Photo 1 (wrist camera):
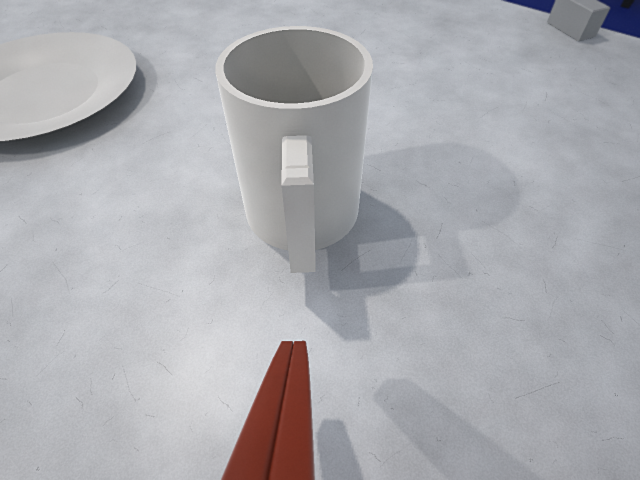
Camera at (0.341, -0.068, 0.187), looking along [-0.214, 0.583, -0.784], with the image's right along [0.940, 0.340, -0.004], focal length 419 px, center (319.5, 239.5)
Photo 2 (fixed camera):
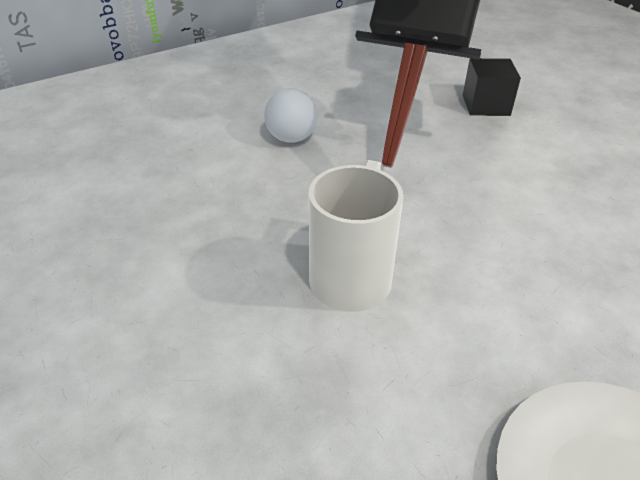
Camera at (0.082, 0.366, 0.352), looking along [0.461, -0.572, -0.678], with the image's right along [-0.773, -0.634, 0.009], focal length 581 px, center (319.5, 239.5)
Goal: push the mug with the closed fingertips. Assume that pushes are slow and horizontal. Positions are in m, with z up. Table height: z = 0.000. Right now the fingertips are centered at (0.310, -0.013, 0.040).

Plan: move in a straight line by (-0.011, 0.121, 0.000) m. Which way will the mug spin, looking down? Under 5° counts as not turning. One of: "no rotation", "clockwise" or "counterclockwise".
counterclockwise

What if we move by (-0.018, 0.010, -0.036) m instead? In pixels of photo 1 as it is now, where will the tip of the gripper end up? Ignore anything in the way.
(269, 354)

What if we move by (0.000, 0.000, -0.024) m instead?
(297, 378)

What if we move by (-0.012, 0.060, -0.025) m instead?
(320, 260)

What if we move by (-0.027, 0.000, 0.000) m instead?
(227, 331)

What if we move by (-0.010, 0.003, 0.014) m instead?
(270, 320)

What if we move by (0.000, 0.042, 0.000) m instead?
(331, 265)
